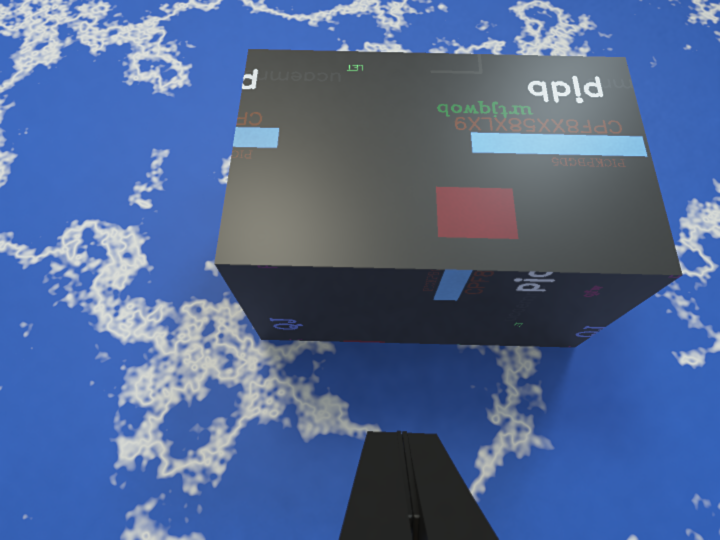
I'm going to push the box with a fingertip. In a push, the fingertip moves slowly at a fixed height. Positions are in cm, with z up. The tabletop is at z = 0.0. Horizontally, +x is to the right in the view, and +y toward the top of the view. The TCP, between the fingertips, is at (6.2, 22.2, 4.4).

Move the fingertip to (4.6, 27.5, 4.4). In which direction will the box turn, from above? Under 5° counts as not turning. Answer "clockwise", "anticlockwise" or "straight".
clockwise

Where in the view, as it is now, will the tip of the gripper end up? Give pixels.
(337, 246)

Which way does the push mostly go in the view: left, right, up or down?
up
